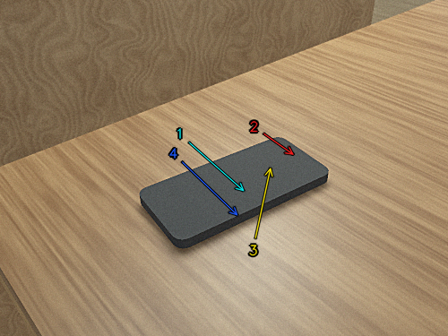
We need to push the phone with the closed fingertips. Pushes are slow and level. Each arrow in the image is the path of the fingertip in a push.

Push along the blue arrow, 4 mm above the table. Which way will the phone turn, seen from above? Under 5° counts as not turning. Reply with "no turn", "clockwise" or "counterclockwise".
counterclockwise
